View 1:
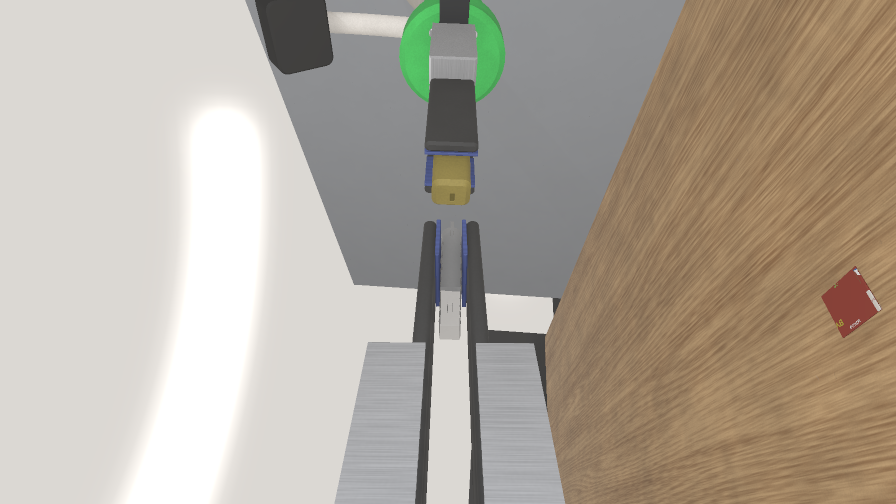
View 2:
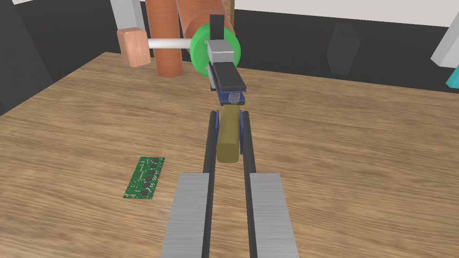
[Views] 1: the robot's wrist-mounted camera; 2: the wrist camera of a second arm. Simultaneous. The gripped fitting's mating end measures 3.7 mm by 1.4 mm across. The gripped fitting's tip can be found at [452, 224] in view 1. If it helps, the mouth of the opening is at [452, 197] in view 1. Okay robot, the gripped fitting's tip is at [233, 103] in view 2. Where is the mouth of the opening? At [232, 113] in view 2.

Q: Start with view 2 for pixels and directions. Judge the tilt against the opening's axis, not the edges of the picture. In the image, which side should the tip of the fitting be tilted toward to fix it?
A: Right

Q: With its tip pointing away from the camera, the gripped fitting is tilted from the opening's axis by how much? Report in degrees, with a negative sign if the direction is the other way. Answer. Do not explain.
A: +1

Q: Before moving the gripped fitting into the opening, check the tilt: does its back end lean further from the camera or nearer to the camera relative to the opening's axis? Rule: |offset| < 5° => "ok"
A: ok

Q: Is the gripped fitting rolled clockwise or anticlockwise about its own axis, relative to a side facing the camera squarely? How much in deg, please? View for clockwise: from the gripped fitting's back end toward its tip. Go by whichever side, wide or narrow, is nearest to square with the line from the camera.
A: Hard to tell from this view: probably between 49° clockwise and 10° anticlockwise. A closer look or another angle would help.

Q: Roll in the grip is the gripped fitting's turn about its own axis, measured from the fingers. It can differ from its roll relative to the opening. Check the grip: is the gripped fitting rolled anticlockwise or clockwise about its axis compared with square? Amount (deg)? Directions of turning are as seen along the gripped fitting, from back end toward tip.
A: Hard to tell from this view: somewhere between 19° clockwise and 16° anticlockwise. A closer look or another angle would help.

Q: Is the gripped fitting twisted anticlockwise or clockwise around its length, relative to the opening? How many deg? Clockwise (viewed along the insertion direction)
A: Unclear from this view: somewhere between 20° clockwise and 16° anticlockwise. A closer look or another angle would help.
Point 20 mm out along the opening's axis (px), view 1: [451, 231]
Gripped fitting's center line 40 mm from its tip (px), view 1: [450, 310]
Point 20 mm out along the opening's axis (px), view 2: [233, 100]
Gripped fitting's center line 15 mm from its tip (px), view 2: [234, 94]
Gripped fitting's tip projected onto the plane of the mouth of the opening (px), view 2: [232, 113]
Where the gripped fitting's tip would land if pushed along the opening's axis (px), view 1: [452, 197]

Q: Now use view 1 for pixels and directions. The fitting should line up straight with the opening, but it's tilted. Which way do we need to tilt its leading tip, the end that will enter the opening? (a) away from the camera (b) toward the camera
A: a

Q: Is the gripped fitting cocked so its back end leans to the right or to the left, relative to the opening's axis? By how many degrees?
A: 0°
